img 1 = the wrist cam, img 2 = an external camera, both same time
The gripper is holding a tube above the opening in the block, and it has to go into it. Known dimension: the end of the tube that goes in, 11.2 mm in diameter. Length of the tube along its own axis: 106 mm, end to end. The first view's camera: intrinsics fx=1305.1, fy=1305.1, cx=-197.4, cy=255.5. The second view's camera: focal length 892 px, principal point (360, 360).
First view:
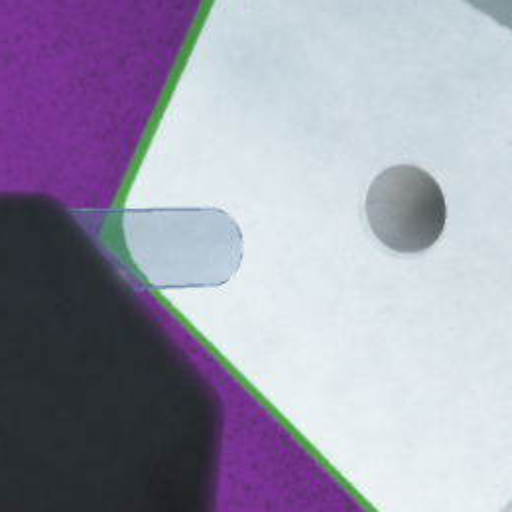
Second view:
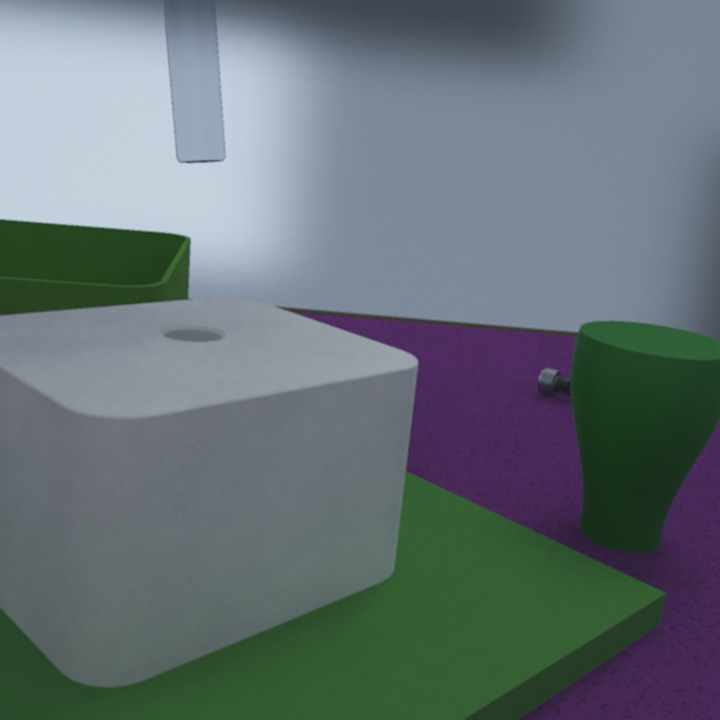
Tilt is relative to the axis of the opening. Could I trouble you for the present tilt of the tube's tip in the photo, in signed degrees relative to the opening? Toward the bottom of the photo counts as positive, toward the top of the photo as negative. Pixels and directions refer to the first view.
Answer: +7.2°

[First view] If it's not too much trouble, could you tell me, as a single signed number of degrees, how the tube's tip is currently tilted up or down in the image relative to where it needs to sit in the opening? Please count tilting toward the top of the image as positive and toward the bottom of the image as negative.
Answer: -7.2°

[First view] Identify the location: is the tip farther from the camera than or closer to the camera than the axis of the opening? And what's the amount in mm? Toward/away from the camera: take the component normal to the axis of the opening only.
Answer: 0.0 mm

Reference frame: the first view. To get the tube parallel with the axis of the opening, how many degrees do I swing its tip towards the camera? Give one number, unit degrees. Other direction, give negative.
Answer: -0.9
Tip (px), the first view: (216, 246)
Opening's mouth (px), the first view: (400, 209)
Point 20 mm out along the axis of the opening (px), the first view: (315, 227)
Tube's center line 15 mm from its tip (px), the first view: (135, 249)
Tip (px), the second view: (201, 161)
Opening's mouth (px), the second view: (193, 333)
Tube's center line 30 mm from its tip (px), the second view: (190, 22)
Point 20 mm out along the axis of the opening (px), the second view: (197, 251)
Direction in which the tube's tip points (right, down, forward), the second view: [0.03, 0.96, 0.28]
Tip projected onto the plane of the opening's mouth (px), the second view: (193, 333)
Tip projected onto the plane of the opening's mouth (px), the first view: (400, 209)
